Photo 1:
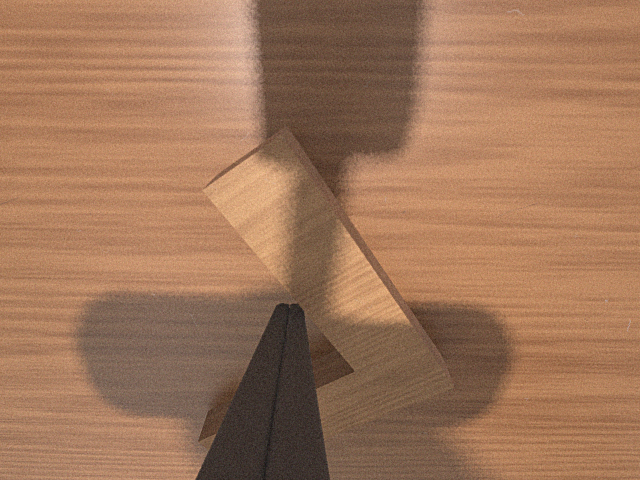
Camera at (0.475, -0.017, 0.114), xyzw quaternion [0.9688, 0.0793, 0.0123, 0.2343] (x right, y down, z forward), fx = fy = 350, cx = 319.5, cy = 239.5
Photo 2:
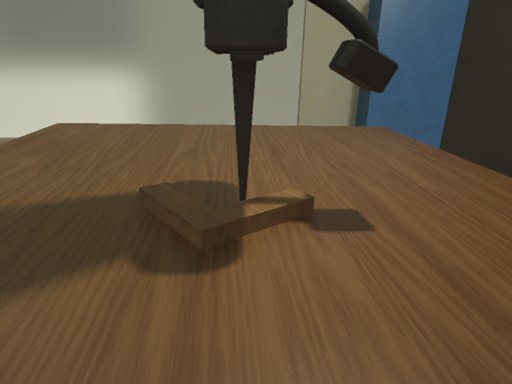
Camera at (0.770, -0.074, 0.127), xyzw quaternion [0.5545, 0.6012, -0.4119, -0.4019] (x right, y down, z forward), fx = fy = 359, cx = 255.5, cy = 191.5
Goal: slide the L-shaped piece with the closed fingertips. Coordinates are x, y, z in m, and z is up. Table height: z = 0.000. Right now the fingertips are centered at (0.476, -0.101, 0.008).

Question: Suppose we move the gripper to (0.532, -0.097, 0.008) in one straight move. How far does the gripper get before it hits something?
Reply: About 0.003 m

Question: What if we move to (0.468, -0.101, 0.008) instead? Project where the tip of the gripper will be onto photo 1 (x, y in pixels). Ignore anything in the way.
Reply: (269, 304)

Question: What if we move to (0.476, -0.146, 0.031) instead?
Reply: (270, 438)
